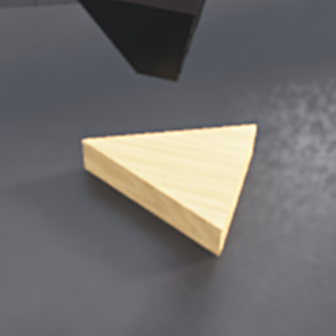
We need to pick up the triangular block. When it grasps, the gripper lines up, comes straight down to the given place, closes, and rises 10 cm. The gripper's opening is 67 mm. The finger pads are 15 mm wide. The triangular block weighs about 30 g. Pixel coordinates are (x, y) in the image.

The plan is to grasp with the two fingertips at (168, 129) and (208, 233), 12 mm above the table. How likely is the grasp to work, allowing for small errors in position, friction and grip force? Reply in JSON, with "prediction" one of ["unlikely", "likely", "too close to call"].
{"prediction": "unlikely"}
